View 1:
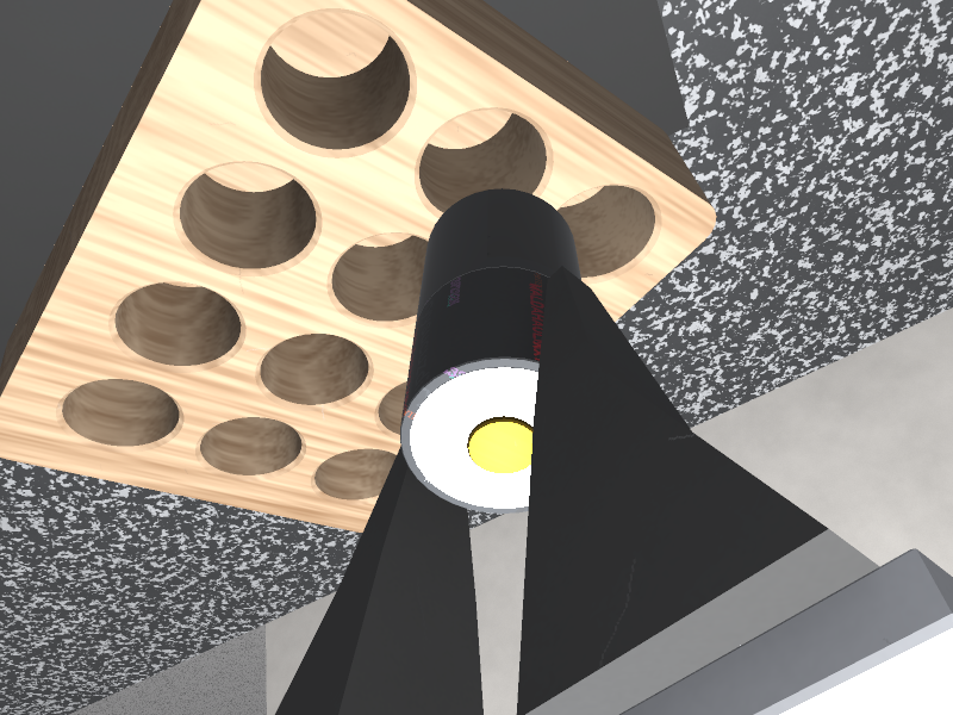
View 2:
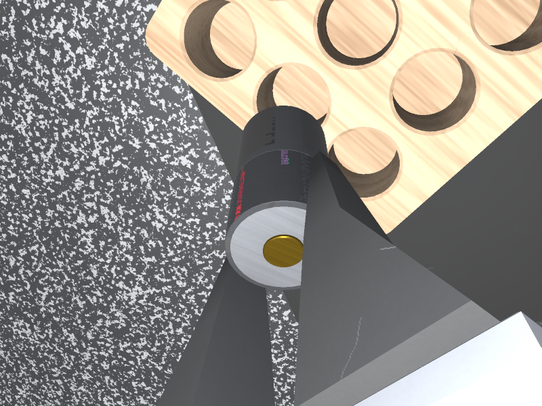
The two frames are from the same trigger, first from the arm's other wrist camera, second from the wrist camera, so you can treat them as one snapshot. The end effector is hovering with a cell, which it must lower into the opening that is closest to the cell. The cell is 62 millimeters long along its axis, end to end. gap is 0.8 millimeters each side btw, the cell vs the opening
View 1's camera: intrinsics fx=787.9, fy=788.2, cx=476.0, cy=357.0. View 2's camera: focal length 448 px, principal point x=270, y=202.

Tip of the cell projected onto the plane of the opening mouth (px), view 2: x=300, y=120
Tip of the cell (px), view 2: x=282, y=144
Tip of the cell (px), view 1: x=501, y=257

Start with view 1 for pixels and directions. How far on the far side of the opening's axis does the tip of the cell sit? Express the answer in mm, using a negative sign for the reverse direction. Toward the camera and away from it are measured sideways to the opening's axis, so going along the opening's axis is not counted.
-9

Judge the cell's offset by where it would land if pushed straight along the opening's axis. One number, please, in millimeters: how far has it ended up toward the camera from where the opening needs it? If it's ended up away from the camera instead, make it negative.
+9 mm
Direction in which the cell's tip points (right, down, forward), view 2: [0.02, -0.58, 0.81]
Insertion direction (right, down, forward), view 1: [-0.19, -0.73, 0.66]
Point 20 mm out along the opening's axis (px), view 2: x=282, y=112
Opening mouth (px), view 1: x=484, y=171
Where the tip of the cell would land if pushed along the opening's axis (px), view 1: x=466, y=148

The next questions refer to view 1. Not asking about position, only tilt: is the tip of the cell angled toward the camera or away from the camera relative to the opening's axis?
Away

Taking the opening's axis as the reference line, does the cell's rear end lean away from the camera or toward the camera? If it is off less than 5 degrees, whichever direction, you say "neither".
Toward
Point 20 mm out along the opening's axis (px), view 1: x=500, y=218
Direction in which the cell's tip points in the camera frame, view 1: [0.02, -0.58, 0.81]
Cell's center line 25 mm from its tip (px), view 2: x=283, y=179
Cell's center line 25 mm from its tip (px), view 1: x=501, y=319
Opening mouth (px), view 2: x=291, y=103

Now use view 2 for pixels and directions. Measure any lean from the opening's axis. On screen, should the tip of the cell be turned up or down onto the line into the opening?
down

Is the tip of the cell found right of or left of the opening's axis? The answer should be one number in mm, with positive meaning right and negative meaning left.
5

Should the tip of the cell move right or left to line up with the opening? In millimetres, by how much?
Left, 5 mm
